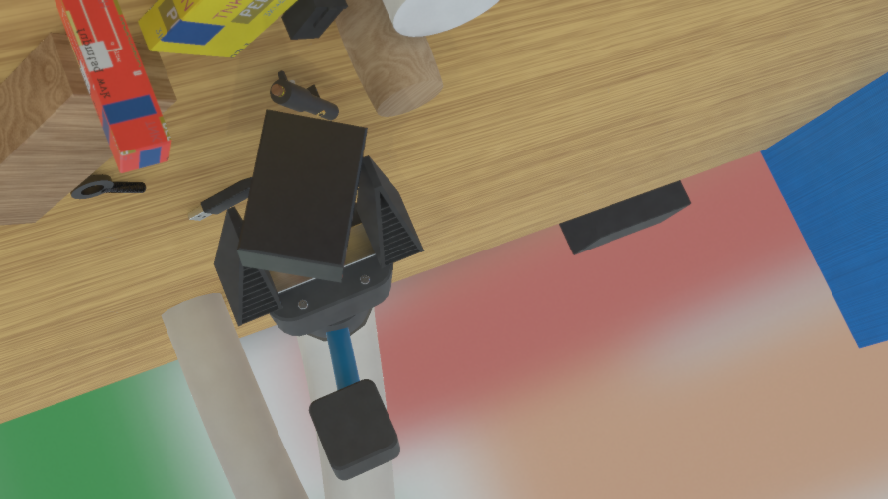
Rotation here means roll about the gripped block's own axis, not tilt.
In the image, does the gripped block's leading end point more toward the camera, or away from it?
toward

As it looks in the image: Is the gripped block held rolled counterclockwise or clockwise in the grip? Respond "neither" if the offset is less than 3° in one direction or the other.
clockwise
